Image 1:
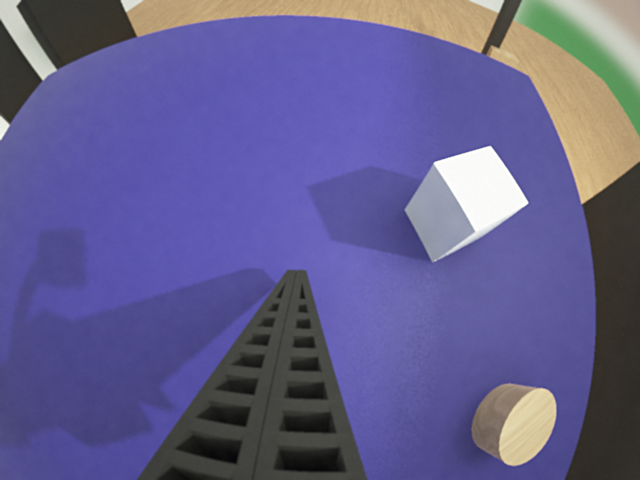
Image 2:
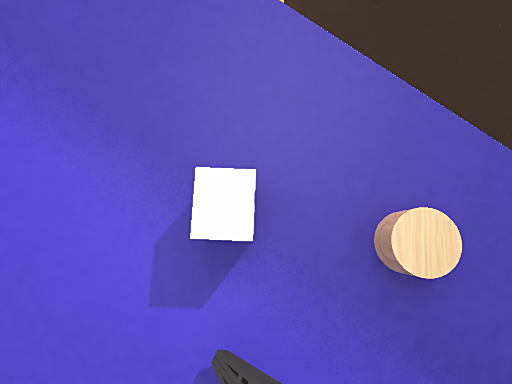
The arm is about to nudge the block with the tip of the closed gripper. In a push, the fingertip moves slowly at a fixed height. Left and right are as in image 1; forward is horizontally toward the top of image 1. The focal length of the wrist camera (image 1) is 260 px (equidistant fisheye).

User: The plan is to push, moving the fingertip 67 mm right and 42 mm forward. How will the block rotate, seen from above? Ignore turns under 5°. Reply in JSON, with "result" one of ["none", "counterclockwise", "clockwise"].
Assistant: {"result": "clockwise"}

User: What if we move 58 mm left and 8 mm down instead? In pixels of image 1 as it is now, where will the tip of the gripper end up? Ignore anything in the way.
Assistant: (185, 278)

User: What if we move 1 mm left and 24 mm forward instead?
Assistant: (295, 227)

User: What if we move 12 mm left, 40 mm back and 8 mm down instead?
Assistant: (270, 368)

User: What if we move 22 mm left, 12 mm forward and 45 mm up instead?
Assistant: (212, 204)

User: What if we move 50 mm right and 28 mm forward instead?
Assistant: (402, 219)

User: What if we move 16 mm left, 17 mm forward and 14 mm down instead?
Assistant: (268, 250)
